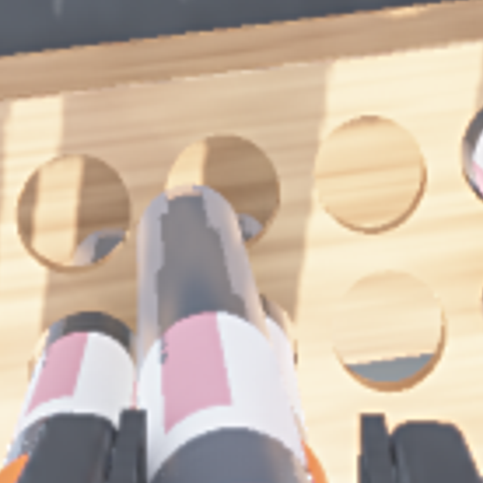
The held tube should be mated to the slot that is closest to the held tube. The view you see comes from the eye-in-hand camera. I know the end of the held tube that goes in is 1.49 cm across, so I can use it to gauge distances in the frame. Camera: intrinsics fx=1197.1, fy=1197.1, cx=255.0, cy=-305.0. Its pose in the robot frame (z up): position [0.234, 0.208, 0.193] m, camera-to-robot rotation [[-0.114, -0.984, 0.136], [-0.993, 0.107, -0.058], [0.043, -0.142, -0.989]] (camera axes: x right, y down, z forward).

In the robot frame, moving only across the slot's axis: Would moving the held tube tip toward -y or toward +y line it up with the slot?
-y
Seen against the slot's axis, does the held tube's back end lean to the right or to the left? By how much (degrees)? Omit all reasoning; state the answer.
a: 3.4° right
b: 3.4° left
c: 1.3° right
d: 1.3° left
a
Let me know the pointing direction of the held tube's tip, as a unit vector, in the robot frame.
[0.02, 0.06, -1.00]
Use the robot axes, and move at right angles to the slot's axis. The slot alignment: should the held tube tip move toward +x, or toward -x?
+x
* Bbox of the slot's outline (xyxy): [166, 134, 280, 254]
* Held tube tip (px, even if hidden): (188, 235)
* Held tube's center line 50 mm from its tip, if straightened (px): (181, 380)
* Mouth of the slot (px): (223, 193)
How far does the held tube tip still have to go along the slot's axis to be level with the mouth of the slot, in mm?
Can't tell exactly from nearly end-on: probably 0 to 15 mm. A side view would settle it.
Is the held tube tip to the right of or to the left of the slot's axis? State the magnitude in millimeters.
Left, 5 mm
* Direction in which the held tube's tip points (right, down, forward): [-0.10, 0.13, 0.99]
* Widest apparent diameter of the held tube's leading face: 97 px
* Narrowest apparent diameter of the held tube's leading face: 90 px
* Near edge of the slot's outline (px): (222, 134)
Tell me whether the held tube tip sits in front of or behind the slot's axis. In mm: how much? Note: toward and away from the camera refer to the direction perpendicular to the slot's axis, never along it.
Behind, 5 mm
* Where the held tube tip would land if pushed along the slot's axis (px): (188, 229)
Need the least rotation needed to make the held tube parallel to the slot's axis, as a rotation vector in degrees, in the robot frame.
[-3, 1, 0]
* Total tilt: 3.5°
